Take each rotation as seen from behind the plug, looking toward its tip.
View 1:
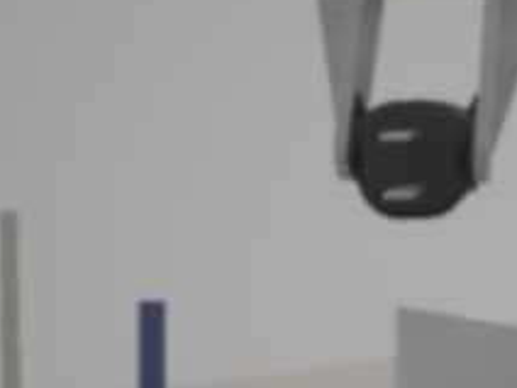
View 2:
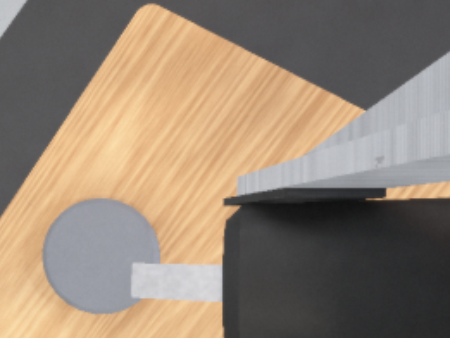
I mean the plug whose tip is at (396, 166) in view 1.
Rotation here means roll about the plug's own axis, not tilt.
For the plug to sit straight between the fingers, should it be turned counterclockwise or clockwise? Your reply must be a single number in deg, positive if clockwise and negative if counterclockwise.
-4
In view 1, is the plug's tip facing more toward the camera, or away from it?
toward
